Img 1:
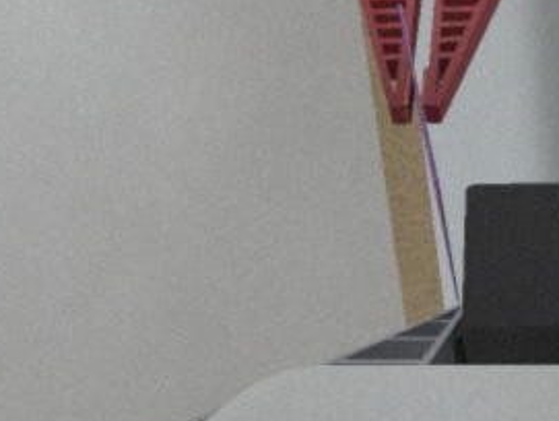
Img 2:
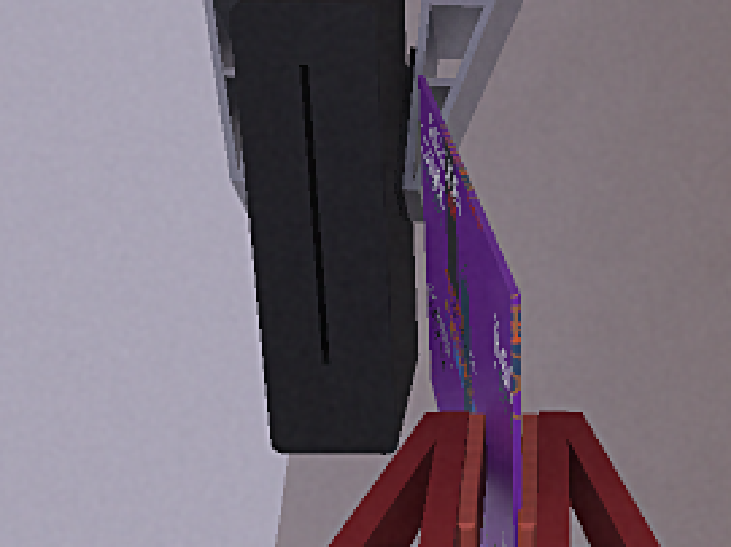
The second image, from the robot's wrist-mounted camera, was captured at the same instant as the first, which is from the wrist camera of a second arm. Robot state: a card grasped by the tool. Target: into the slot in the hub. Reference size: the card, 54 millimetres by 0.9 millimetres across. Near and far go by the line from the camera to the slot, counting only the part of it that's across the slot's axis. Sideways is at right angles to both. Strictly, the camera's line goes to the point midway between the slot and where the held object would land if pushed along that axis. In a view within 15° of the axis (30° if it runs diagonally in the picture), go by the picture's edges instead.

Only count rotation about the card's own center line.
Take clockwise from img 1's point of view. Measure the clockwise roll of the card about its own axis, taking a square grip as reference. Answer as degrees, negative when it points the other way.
0

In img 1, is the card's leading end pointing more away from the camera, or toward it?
Toward

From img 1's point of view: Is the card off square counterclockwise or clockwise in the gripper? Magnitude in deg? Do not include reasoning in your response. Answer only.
0°
